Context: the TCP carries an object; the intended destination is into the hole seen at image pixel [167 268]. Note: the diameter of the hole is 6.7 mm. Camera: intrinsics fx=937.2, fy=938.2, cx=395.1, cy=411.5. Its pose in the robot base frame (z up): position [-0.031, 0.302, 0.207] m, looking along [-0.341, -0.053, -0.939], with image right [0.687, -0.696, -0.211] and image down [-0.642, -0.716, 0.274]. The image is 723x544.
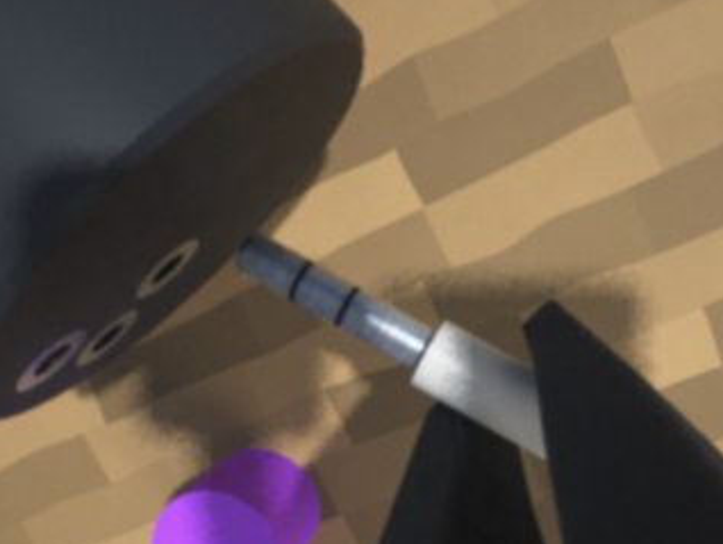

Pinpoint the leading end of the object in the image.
(244, 248)

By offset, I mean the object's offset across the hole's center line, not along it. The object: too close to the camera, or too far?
Too close

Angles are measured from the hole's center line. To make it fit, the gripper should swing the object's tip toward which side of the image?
Right

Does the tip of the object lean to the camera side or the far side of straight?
It leans to the far side, by 6.4°.

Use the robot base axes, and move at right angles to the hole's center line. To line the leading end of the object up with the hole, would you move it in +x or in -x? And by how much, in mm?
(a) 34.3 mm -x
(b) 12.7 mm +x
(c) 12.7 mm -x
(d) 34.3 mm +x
c

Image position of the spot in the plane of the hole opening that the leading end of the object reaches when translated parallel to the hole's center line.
(207, 210)

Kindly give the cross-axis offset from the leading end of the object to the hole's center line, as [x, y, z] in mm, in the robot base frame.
[-12.7, 0.0, -4.6]

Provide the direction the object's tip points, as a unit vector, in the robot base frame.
[-0.30, 0.95, 0.00]

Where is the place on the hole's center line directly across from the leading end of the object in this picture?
(202, 304)

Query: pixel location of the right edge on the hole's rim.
(183, 253)

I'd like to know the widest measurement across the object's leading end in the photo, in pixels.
31 px

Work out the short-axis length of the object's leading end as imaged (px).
8 px
